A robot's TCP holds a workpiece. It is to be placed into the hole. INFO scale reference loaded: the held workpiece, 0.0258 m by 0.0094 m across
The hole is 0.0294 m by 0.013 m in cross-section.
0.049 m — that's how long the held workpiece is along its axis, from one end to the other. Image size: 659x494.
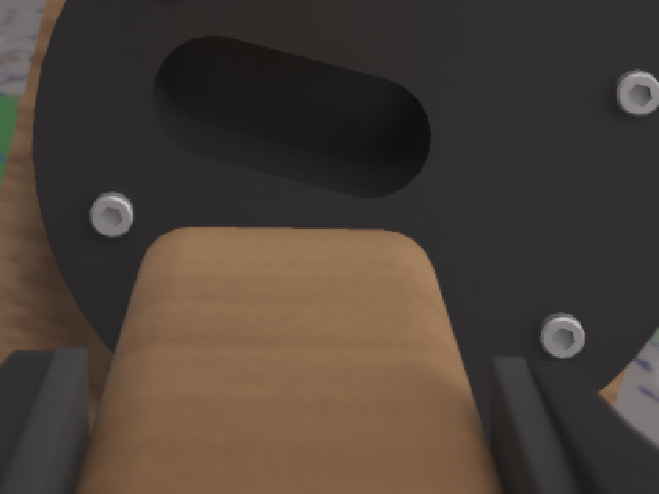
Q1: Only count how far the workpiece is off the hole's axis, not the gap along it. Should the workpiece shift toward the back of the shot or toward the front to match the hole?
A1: Toward the front

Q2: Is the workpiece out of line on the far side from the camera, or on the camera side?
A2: On the far side from the camera, 7.5 mm.

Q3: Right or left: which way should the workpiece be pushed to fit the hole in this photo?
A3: It should be pushed to the right.

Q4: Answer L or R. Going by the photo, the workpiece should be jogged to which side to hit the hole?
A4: R

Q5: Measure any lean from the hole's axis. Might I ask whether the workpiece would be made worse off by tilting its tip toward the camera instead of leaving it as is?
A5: No

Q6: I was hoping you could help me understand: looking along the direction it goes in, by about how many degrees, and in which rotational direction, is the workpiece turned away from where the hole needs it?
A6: 15° counterclockwise

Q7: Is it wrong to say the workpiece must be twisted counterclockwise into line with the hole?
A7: Yes
